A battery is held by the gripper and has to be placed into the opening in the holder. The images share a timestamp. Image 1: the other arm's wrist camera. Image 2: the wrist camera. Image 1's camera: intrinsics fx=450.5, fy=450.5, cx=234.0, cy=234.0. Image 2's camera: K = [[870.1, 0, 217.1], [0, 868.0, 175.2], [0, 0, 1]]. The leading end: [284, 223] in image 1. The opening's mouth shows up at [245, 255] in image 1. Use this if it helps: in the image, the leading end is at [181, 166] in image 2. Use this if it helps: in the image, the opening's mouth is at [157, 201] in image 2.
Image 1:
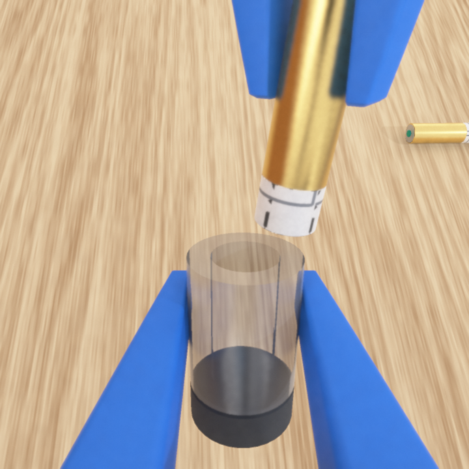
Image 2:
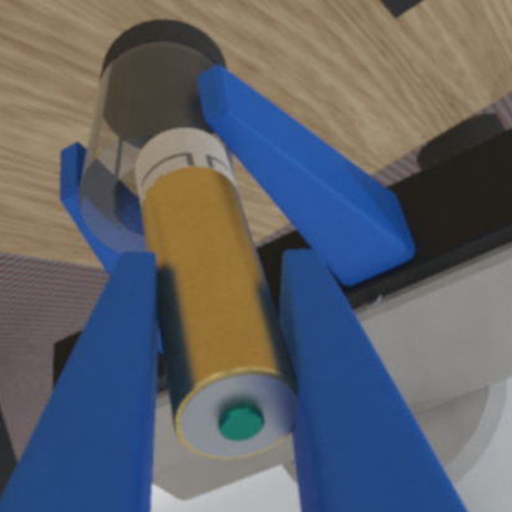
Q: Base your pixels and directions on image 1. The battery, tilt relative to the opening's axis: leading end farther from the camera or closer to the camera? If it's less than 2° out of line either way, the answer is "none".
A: farther
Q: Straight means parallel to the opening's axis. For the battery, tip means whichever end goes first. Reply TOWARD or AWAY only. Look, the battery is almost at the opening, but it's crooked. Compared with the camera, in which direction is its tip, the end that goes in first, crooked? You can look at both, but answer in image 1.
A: AWAY
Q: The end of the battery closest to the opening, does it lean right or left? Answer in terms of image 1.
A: It leans left.
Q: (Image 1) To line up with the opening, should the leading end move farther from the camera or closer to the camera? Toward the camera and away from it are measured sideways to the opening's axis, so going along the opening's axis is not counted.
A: closer
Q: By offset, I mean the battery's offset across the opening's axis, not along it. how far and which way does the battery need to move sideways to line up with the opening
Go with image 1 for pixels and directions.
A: 8 mm left
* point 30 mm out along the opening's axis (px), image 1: [249, 117]
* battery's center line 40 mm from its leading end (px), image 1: [324, 35]
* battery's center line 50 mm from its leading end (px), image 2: [239, 417]
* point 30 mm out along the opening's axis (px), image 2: [150, 331]
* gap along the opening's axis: 5 mm
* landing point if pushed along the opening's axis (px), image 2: [181, 148]
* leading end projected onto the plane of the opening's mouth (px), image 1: [283, 243]
